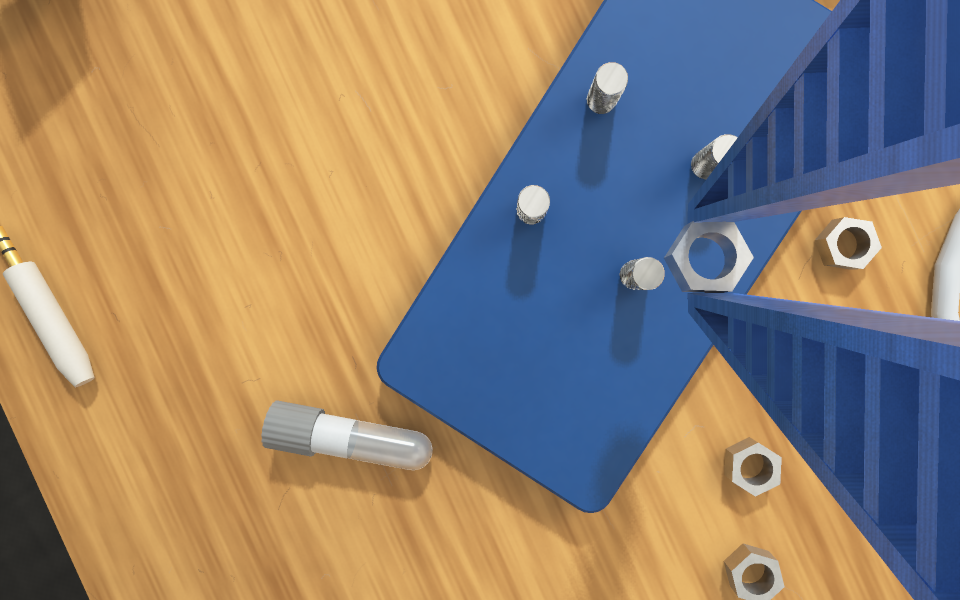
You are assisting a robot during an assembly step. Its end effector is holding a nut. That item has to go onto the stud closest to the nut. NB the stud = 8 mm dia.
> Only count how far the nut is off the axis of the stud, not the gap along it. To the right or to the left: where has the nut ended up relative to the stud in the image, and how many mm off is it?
To the right, 4.6 mm

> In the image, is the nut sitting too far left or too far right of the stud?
Right

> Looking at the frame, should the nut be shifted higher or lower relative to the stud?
Lower

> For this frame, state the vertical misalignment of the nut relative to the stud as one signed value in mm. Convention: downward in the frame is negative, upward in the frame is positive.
+2.2 mm

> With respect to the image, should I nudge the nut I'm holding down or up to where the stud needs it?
down

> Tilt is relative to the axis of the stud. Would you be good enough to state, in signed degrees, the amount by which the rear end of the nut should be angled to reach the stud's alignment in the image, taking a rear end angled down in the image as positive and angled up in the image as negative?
+4°
